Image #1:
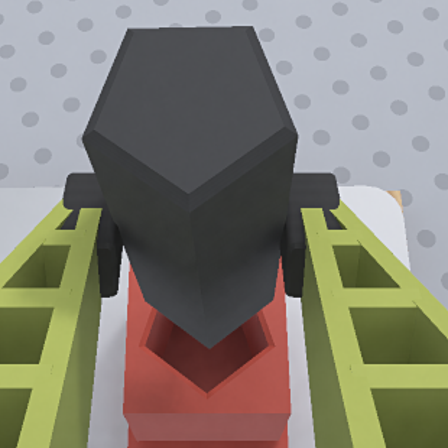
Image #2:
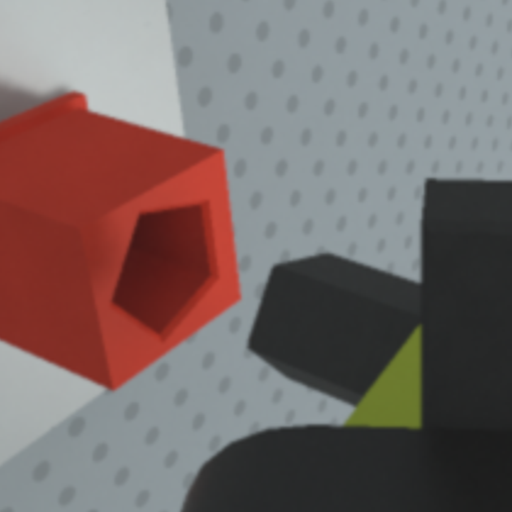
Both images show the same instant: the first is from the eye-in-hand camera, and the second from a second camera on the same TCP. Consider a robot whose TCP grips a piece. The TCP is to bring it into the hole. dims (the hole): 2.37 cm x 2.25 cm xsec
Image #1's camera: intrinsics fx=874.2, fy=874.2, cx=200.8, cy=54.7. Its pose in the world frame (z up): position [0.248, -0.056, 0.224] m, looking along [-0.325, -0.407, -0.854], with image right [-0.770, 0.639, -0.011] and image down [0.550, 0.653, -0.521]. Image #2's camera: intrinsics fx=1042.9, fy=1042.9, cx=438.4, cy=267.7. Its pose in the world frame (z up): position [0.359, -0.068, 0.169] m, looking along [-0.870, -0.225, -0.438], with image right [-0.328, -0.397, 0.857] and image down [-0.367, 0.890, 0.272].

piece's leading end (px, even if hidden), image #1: (209, 281)
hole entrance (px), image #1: (206, 324)
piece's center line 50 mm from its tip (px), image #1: (197, 173)
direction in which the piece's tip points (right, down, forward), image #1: [0.04, 0.48, 0.87]
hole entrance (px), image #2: (169, 268)
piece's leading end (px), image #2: (289, 310)
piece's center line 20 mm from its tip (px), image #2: (391, 349)
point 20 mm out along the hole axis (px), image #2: (263, 302)
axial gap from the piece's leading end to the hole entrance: 25 mm
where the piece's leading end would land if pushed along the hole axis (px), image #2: (173, 268)
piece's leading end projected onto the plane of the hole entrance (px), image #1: (209, 319)

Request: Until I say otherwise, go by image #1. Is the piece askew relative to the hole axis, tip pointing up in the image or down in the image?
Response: up

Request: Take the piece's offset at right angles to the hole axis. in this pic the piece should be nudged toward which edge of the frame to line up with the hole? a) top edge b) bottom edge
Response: b

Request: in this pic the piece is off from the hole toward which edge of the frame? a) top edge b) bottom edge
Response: a

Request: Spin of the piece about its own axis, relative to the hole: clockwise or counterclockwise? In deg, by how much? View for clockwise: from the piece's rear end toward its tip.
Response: 0°

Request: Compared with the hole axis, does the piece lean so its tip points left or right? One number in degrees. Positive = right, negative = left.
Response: 1

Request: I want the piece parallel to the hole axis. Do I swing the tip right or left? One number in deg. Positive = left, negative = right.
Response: 1
